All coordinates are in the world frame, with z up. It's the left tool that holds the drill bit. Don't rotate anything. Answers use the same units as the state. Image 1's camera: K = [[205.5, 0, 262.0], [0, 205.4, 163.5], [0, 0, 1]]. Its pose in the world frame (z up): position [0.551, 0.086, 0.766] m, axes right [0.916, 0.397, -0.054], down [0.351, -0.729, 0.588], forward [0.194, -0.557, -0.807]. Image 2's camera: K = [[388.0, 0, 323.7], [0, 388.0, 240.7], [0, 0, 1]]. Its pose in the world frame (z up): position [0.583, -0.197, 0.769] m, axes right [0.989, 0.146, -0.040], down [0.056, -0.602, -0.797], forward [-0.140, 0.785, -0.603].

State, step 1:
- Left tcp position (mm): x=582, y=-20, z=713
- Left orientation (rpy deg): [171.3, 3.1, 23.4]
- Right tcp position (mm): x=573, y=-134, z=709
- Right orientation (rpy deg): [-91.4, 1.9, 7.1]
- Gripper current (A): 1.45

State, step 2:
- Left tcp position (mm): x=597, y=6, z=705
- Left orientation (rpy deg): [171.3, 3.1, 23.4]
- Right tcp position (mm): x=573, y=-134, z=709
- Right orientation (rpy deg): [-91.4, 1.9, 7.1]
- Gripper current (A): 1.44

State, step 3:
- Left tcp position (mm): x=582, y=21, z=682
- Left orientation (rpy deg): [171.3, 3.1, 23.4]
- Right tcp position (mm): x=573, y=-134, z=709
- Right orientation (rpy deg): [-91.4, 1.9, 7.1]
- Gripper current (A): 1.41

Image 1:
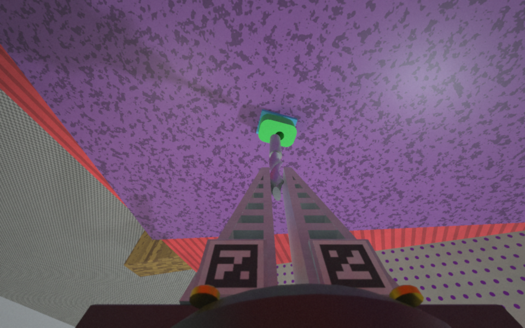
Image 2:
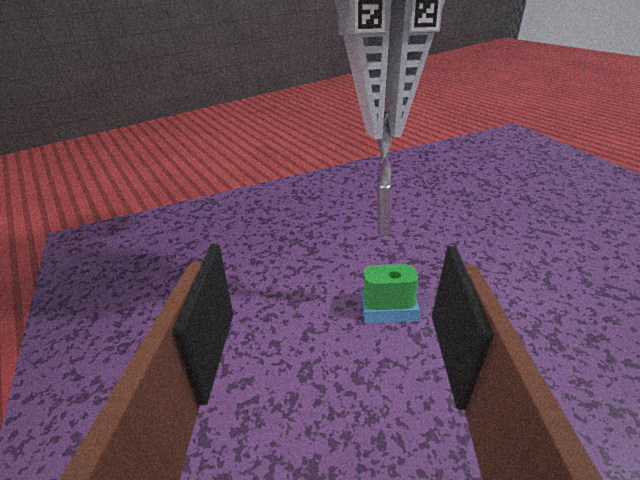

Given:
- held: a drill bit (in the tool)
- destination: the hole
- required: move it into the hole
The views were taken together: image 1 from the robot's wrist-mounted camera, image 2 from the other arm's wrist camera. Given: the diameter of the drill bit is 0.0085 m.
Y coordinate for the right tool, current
-134 mm
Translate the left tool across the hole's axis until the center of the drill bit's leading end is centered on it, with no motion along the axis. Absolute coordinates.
x=590, y=16, z=683
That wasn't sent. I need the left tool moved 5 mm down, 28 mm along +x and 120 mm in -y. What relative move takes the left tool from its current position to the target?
x=28, y=-120, z=-5
